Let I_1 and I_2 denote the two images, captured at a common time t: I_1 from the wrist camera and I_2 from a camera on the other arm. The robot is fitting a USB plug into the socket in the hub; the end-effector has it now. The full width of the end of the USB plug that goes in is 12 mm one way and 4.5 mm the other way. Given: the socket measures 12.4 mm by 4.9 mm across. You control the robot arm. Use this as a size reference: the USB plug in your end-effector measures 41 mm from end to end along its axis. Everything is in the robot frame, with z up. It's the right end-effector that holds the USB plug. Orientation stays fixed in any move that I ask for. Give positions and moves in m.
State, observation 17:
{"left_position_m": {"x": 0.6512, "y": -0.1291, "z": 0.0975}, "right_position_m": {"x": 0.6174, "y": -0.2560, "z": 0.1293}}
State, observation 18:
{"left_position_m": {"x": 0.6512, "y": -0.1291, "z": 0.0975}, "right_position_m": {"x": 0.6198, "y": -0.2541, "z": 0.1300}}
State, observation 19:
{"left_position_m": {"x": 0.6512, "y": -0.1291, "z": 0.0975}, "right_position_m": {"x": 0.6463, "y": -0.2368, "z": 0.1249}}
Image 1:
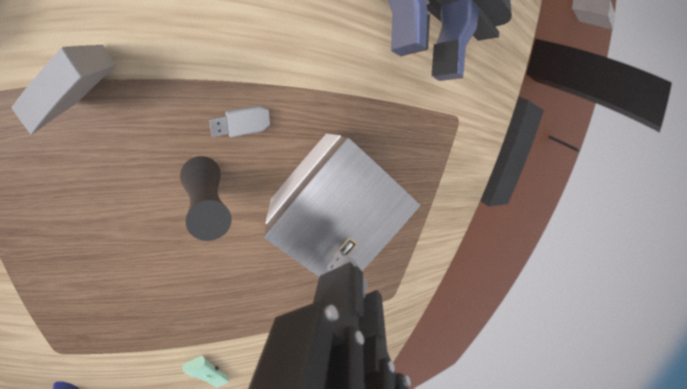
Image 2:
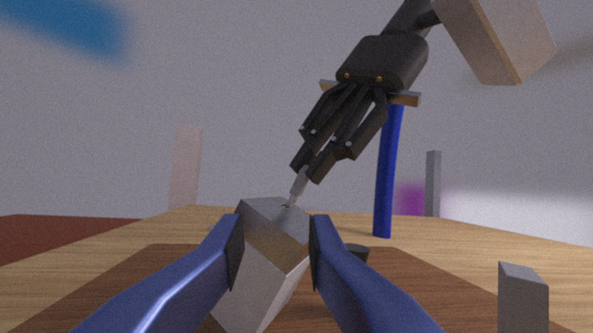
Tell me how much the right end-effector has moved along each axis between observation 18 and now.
{"x": 0.0265, "y": 0.0173, "z": -0.0051}
